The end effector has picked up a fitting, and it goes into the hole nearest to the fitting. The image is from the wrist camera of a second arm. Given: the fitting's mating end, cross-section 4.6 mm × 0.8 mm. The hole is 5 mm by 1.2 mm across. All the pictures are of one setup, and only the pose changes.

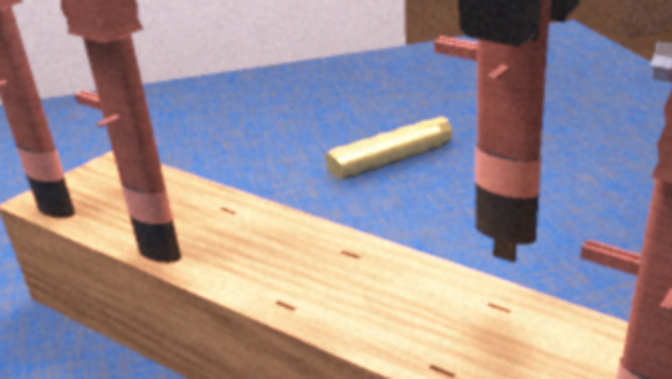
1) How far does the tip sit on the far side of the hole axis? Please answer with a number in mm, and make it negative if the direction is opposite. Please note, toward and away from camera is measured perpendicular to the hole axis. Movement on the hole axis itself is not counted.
2

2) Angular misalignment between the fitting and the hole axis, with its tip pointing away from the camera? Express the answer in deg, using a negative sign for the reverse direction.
3

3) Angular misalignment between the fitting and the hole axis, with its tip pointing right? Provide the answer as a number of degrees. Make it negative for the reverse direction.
1
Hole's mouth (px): (499,307)
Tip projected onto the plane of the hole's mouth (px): (501,301)
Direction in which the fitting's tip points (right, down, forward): [0.06, 0.78, 0.62]

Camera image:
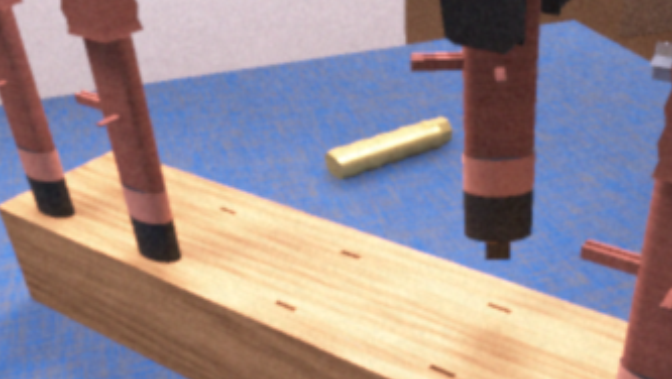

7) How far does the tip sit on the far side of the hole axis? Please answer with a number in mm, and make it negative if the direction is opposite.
0

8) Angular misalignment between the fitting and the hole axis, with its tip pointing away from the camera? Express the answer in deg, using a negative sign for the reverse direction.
5

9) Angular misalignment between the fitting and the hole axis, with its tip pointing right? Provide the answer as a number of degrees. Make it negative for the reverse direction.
2
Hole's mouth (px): (499,307)
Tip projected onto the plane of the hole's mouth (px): (494,306)
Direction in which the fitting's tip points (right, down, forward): [0.07, 0.76, 0.64]

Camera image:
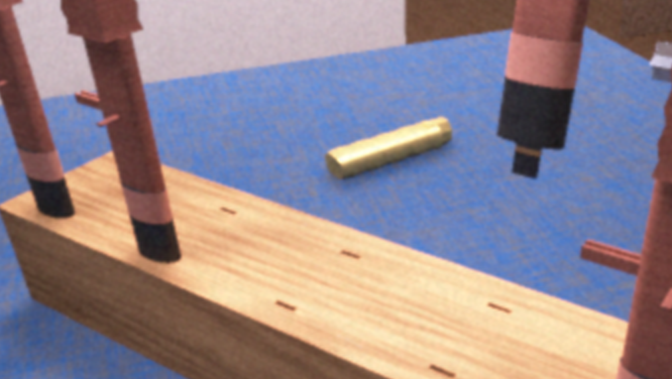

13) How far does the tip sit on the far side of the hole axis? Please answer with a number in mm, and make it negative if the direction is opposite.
0

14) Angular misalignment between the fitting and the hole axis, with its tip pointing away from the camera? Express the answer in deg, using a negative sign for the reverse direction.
-11

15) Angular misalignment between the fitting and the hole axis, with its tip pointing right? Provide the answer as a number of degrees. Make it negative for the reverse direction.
-5
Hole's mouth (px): (499,307)
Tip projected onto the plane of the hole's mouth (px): (513,310)
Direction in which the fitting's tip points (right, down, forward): [-0.08, 0.90, 0.43]

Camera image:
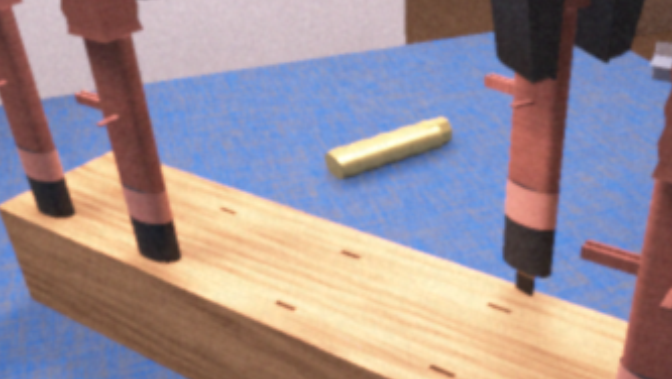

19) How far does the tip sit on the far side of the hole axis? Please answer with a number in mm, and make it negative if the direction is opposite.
5

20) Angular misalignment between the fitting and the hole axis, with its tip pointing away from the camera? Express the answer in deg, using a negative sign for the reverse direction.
-7

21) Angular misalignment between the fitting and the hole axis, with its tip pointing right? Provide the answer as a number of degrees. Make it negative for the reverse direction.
0
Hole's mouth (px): (499,307)
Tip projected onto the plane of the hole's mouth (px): (524,293)
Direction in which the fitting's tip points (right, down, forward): [0.01, 0.87, 0.49]

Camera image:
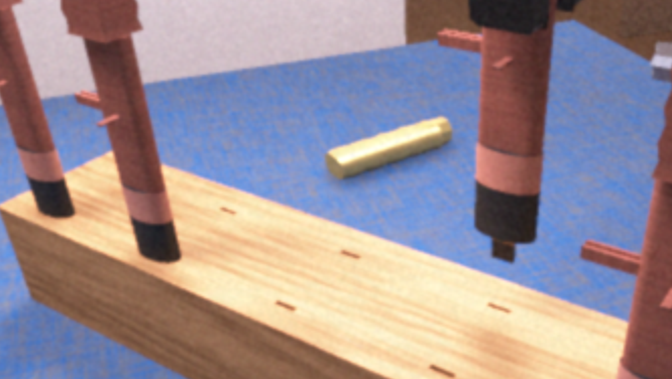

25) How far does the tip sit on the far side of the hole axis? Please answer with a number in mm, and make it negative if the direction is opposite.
0

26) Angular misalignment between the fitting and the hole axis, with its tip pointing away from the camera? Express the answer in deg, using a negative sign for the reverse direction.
0

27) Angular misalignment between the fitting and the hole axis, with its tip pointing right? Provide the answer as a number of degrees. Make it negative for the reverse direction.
0
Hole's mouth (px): (499,307)
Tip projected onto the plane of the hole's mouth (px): (499,307)
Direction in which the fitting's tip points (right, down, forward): [0.03, 0.81, 0.58]

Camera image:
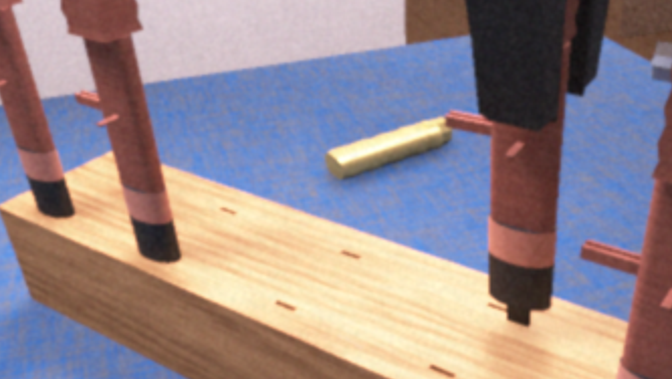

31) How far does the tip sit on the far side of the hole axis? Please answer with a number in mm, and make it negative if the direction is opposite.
-6

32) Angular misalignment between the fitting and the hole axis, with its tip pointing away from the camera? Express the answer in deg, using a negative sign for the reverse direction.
3

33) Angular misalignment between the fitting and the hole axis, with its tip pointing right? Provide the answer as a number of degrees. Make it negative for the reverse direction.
2
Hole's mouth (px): (499,307)
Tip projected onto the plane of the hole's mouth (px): (517,327)
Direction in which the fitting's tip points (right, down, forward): [0.07, 0.78, 0.63]

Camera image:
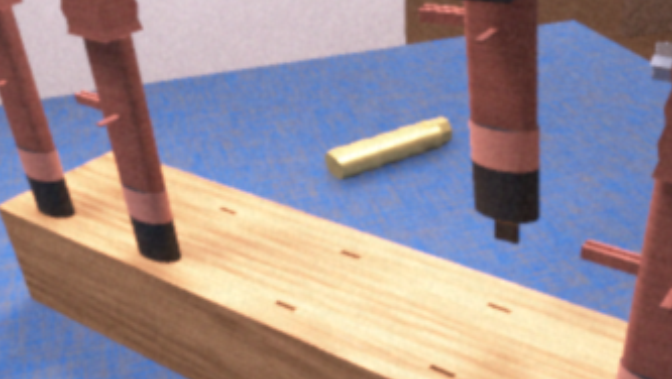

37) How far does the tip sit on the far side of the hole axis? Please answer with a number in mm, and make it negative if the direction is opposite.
-3

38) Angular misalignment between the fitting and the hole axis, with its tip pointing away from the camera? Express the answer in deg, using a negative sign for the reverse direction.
2

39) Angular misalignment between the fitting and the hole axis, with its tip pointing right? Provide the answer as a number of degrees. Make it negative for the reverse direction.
4
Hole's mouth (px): (499,307)
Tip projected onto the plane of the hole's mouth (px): (501,317)
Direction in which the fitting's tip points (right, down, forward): [0.11, 0.79, 0.60]

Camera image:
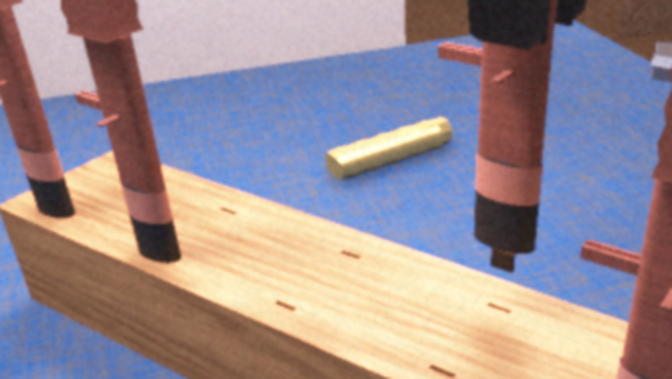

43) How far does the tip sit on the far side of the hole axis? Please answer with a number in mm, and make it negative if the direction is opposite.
0

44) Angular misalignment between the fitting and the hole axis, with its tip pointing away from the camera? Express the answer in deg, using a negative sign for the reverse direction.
0

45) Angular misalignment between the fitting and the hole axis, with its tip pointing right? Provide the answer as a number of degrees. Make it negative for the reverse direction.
0
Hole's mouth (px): (499,307)
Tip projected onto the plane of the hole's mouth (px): (499,308)
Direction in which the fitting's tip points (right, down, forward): [0.03, 0.81, 0.58]
